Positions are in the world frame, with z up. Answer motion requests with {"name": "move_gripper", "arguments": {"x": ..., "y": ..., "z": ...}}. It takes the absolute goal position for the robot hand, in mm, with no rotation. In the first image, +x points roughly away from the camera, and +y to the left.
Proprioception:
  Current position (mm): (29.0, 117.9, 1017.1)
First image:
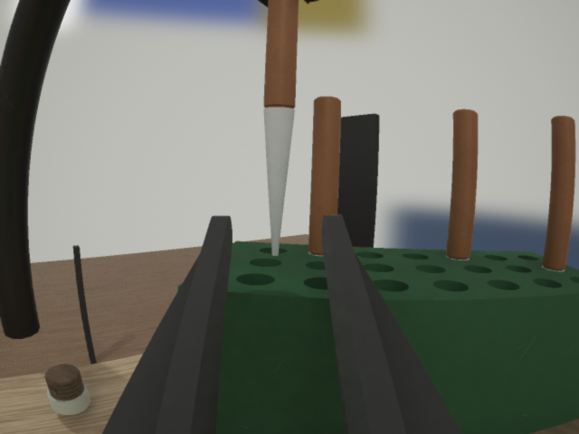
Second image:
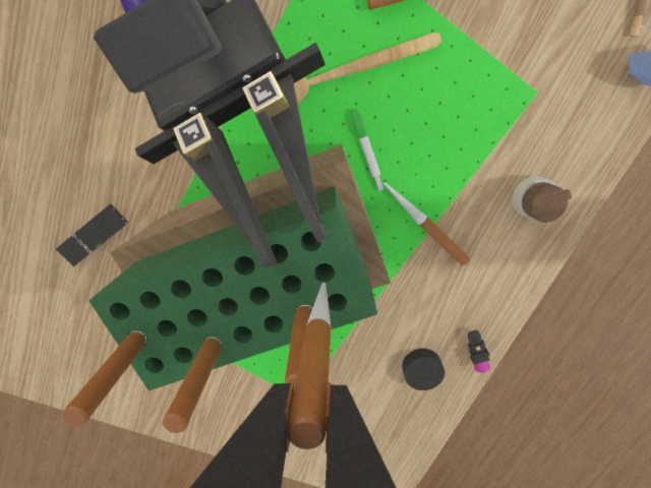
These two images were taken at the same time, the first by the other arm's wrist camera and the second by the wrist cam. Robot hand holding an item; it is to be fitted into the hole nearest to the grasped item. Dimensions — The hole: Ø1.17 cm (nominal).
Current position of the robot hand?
(29.0, 117.9, 1017.1)
